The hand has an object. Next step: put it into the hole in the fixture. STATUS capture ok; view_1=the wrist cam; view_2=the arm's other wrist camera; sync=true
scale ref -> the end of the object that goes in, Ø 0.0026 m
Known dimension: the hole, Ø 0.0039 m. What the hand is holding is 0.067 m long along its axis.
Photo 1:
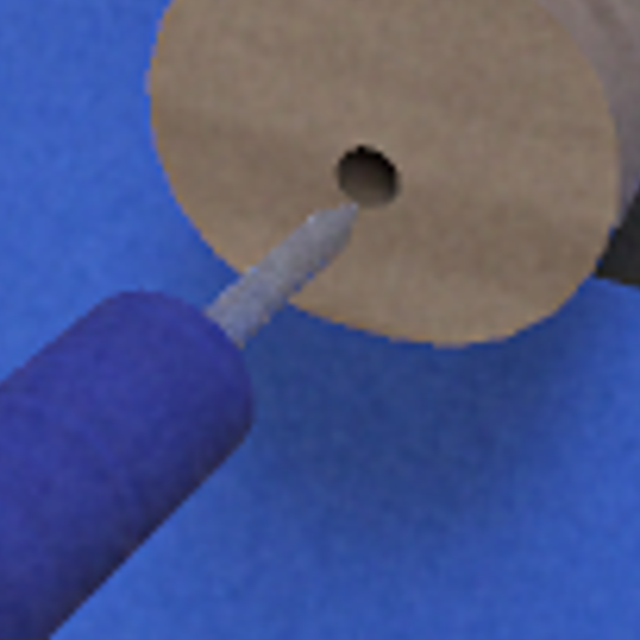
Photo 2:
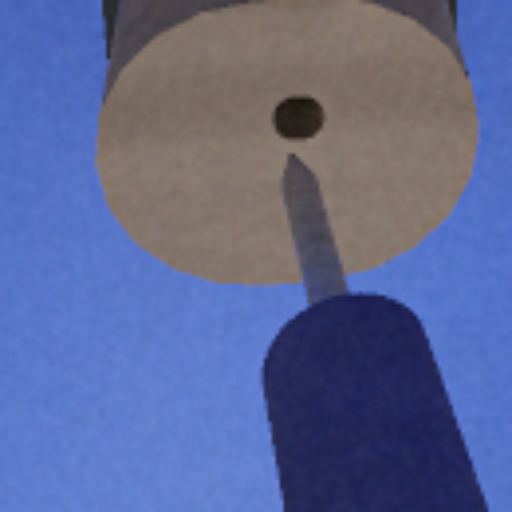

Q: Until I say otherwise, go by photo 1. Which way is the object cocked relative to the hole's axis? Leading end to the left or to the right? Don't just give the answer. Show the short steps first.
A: Leading end at (356, 207)
30 mm back along its center line: (91, 446)
If it were straight, that would be at (157, 445)
The difference has a component of 68.8 px to the left
At about 20.48 px/mm, that's 68.8 / 20.48 = 3.4 mm
Its back end leans asin(3.4 / 30) = 7° that way, so its leading end points to the right
Final answer: Right
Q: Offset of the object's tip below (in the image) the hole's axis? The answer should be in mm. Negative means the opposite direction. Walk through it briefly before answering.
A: Leading end at (356, 207), hole at (367, 178)
Gap along the axis ≈ 4.5 mm
Pushed straight in, it lands at (379, 179)
Its miss has a component of 0.3 px toward the bottom of the picture
Scale that way ≈ 16.16 px/mm
Offset = 0.3 / 16.16 = 0.0 mm
Final answer: 0.0
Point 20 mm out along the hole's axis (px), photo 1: (251, 316)
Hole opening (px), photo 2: (298, 118)
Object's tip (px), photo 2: (291, 155)
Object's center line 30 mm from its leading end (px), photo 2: (370, 456)
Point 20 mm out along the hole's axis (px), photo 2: (310, 295)
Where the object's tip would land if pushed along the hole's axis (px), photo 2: (289, 120)
